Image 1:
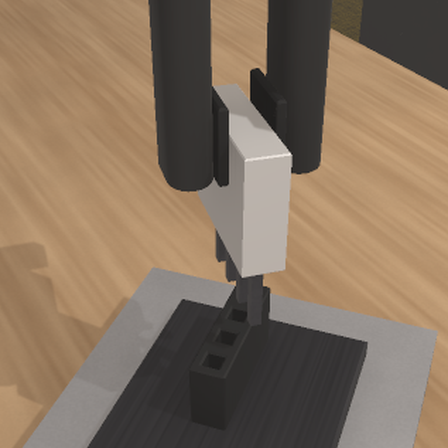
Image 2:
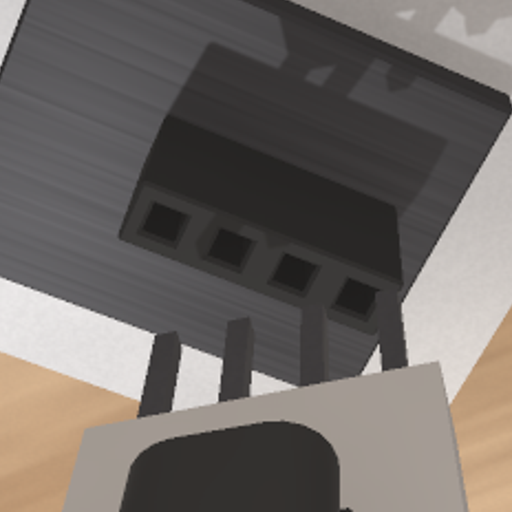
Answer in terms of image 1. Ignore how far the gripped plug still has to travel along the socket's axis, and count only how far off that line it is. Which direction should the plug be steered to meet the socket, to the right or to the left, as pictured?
It should be steered to the left.
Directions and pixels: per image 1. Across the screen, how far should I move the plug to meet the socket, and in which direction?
1.1 mm to the left
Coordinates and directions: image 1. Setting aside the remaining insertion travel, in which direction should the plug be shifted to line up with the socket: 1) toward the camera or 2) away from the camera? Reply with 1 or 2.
1
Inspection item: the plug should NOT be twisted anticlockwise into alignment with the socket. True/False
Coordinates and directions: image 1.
True
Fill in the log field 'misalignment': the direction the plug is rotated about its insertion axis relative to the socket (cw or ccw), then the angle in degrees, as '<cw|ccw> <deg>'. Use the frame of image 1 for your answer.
ccw 37
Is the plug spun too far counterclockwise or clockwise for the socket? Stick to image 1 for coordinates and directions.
Counterclockwise
